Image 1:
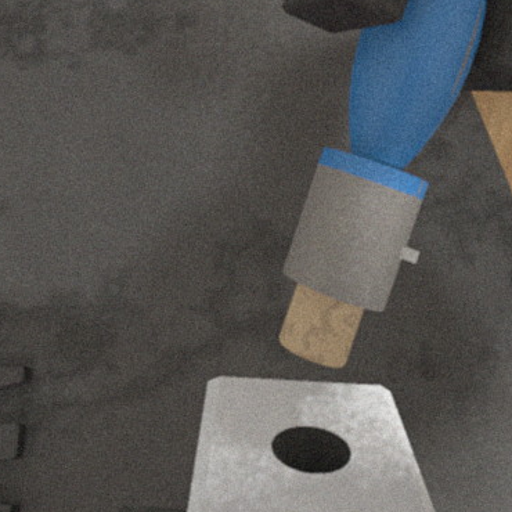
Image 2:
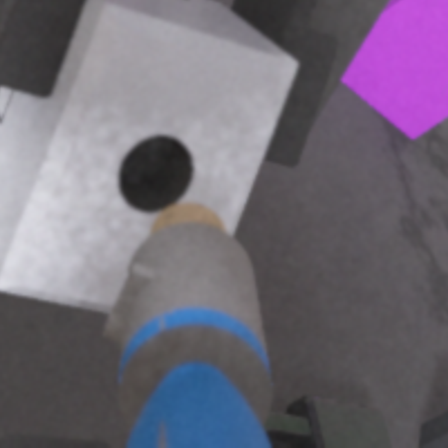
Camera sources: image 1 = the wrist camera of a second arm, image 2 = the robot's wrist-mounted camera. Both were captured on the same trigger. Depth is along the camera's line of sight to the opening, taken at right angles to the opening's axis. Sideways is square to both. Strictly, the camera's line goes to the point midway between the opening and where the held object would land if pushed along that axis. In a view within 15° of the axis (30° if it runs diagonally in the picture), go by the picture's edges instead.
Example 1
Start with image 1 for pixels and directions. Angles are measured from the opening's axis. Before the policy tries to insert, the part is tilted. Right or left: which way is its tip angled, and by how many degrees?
Left, 15.2 degrees
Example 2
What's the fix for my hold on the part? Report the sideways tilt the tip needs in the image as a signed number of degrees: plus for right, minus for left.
15.2°
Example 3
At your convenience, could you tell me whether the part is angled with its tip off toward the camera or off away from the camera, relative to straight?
Toward
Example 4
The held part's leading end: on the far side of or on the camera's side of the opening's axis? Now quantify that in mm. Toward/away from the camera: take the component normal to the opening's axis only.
1.5 mm to the far side
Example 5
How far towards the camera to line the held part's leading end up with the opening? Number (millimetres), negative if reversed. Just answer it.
1.5
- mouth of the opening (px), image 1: (311, 448)
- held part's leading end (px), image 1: (311, 352)
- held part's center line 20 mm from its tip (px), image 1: (371, 177)
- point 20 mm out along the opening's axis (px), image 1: (323, 269)
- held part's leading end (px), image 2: (188, 236)
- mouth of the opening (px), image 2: (156, 174)
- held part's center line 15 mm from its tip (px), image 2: (192, 339)
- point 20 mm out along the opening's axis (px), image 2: (228, 274)
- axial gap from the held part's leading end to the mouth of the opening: 10.1 mm
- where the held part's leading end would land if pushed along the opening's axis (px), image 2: (154, 189)
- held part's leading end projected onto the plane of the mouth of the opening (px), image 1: (305, 439)
